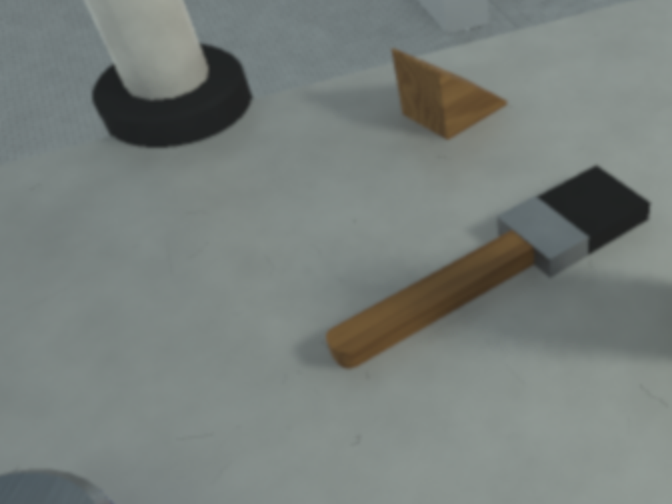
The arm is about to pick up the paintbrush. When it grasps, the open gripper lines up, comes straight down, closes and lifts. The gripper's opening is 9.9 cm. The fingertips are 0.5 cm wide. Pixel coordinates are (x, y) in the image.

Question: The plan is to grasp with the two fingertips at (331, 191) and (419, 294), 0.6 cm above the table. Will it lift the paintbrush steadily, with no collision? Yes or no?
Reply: No
